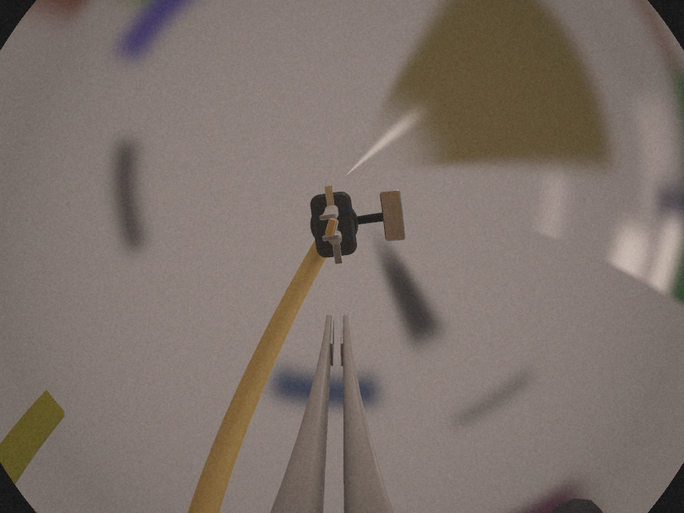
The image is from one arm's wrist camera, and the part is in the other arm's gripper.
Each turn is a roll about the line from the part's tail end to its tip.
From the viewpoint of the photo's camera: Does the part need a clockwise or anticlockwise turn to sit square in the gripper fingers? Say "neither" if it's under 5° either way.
Anticlockwise
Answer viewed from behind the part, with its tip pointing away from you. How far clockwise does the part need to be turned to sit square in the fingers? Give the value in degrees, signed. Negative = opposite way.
24
